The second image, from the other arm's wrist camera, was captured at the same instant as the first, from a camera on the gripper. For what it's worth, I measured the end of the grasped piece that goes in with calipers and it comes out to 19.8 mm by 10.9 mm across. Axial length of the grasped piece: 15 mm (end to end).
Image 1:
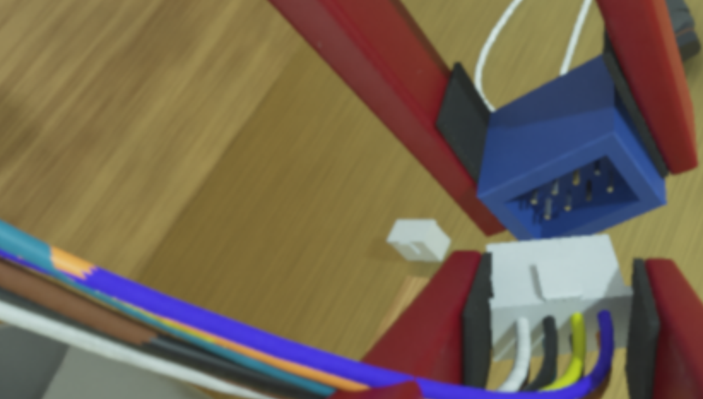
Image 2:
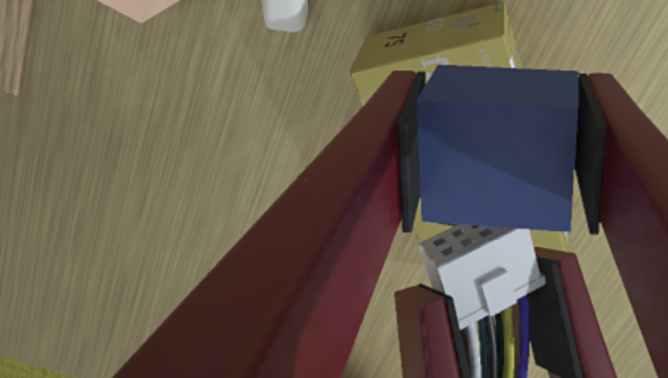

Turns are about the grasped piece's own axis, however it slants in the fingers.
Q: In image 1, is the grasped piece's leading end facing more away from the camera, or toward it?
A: Away
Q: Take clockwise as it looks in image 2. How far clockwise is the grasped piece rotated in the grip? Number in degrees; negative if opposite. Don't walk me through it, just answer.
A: 0
